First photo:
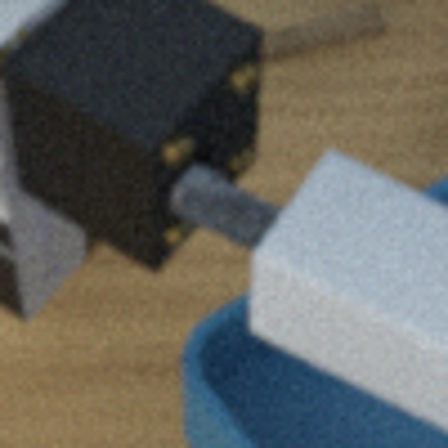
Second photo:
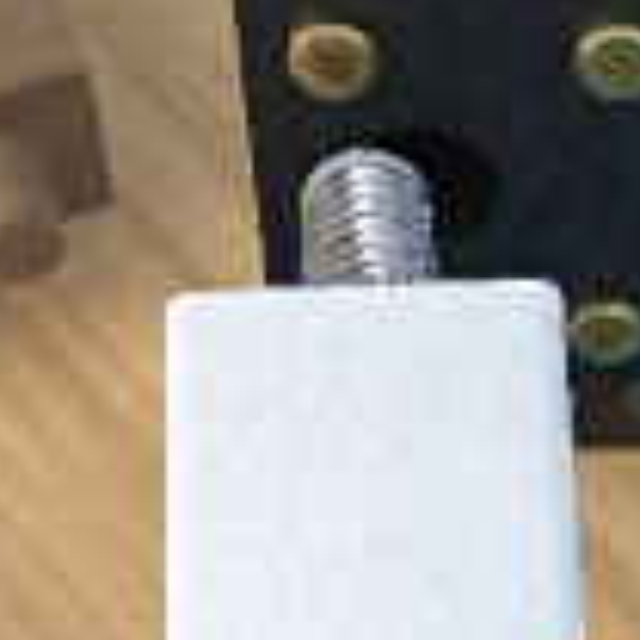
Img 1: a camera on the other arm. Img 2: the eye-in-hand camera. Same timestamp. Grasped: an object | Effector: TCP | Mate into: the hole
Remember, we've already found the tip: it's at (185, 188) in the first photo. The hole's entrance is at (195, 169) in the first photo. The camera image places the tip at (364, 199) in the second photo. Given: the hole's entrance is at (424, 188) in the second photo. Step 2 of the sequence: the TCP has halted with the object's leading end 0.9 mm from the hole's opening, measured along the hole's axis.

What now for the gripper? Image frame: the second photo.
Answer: Swing the object's rear end 4° left, pivoting on its tip. Shift the object 0.004 m right. Then push it straight in.
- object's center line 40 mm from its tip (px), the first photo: (428, 311)
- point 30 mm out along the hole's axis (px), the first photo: (367, 268)
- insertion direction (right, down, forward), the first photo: [-0.83, -0.45, 0.34]
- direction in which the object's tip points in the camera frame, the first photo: [-0.86, -0.41, 0.31]
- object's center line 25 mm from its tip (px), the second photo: (376, 527)
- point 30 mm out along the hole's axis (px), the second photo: (409, 587)
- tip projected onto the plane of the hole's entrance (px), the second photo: (365, 188)
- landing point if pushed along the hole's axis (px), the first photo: (181, 185)
